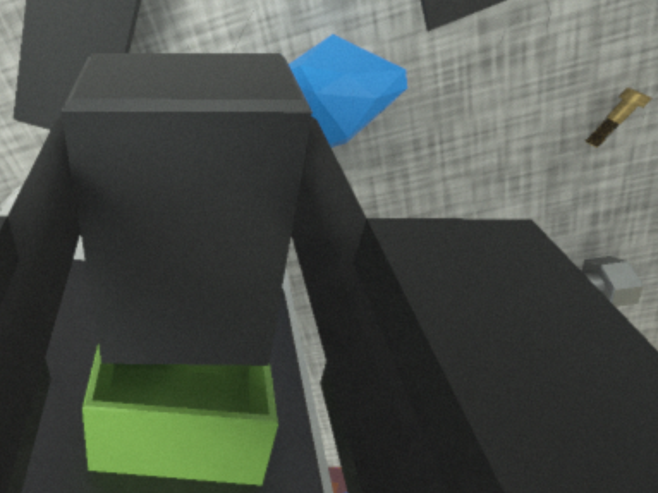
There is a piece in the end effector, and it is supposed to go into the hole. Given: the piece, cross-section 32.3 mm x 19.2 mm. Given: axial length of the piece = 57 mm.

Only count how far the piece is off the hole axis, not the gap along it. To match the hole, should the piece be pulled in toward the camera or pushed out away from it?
Pushed out
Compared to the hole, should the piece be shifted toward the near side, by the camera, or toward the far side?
Toward the far side, 1.8 mm.
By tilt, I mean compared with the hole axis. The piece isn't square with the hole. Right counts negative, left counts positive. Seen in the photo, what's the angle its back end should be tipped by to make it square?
-2.7°
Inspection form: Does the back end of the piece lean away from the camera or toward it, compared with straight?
The back end leans 3.1° toward the camera.
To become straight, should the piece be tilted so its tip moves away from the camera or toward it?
It should be tilted so its tip moves toward the camera.
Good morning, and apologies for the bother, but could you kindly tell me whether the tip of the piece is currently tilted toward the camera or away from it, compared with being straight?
Away
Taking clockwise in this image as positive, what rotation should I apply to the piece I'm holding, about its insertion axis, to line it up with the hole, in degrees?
+2.2°
